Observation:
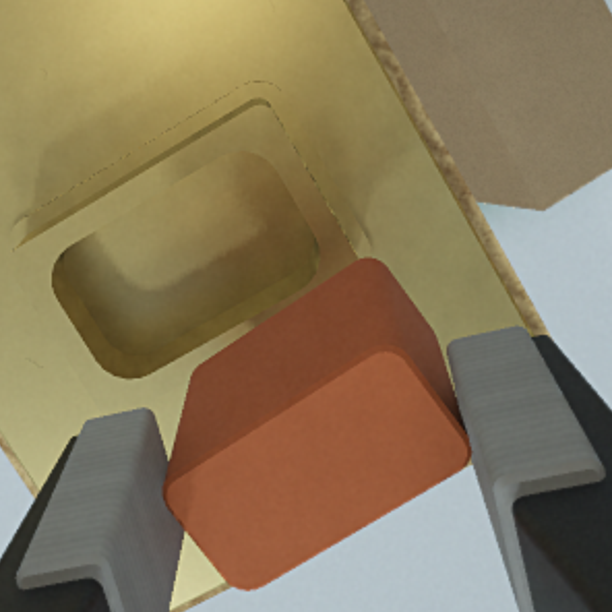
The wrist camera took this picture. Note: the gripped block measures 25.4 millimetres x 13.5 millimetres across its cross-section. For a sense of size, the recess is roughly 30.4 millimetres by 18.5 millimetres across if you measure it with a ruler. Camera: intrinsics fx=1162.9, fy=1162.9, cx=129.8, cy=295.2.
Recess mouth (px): (183, 268)
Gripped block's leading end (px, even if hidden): (311, 361)
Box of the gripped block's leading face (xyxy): [187, 253, 439, 461]
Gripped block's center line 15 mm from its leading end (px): (312, 414)
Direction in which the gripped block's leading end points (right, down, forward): [0.14, -0.30, 0.94]

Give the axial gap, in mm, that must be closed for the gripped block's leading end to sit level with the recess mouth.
Unclear from nearly end-on: roughly 5 to 20 mm. A side view would help.
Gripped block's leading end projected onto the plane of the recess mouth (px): (304, 332)

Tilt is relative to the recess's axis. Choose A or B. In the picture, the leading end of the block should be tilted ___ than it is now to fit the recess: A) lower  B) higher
A

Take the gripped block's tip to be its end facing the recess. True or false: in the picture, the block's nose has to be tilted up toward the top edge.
False

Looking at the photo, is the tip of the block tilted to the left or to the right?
To the right.

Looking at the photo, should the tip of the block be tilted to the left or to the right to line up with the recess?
To the left.

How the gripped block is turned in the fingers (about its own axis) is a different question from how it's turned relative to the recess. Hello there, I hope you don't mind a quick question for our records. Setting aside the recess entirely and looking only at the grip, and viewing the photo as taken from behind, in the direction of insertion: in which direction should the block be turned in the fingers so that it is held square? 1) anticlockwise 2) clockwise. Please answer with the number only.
2

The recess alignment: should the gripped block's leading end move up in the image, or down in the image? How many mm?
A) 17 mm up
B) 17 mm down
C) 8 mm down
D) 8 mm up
D

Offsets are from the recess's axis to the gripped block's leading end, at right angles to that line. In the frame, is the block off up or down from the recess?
down

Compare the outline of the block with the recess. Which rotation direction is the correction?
Clockwise
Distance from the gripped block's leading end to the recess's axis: 16 mm
